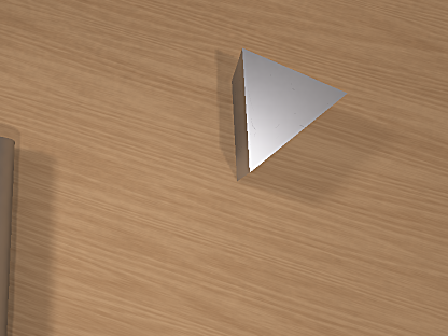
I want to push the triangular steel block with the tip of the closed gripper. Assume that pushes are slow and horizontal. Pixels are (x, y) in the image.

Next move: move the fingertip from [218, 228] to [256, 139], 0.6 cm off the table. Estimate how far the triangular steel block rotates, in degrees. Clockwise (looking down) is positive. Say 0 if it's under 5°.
0
